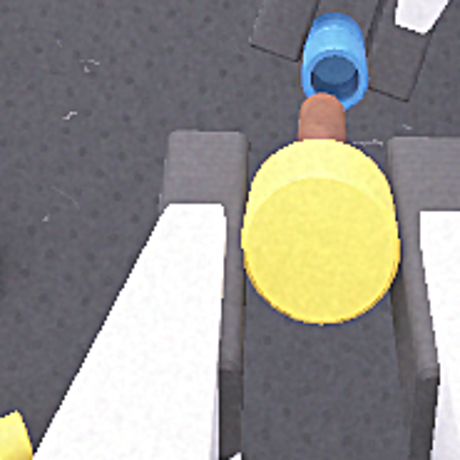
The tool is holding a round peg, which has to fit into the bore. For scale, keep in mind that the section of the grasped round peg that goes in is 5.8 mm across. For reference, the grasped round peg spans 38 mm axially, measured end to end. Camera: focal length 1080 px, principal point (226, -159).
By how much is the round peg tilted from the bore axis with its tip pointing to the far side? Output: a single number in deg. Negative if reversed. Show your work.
Tip at (322, 115)
30 mm back along its center line: (320, 212)
If it were straight, that would be at (320, 212)
The difference has a component of 0.0 px to the far side
At about 10.08 px/mm, that's 0.0 / 10.08 = 0.0 mm
Its rear end leans asin(0.0 / 30) = 0° that way
=> 0
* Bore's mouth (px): (335, 79)
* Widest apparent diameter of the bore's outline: 49 px
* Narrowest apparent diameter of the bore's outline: 48 px
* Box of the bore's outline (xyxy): [310, 55, 359, 103]
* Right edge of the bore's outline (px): (359, 79)
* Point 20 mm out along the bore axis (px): (335, 124)
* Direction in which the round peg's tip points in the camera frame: [0.09, -0.06, 0.99]
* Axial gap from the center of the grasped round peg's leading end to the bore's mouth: 19.5 mm
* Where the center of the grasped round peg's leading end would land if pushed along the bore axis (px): (323, 73)
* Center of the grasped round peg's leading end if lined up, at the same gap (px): (335, 122)
